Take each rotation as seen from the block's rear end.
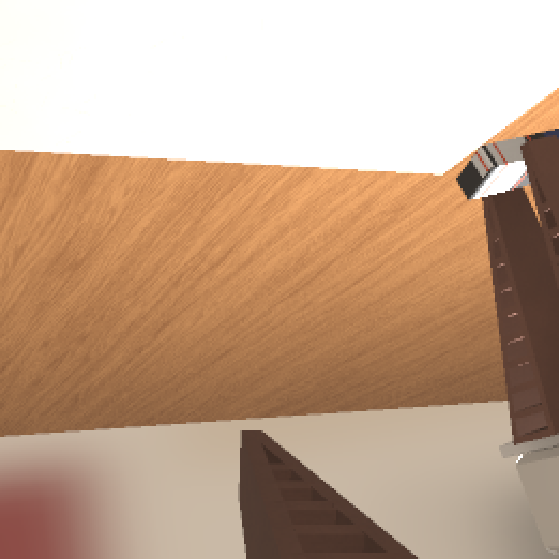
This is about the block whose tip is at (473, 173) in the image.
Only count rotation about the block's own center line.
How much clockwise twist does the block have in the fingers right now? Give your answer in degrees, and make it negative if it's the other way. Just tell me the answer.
15

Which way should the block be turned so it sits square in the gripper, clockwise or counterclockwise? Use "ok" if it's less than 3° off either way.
Counterclockwise

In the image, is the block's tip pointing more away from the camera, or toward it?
Toward
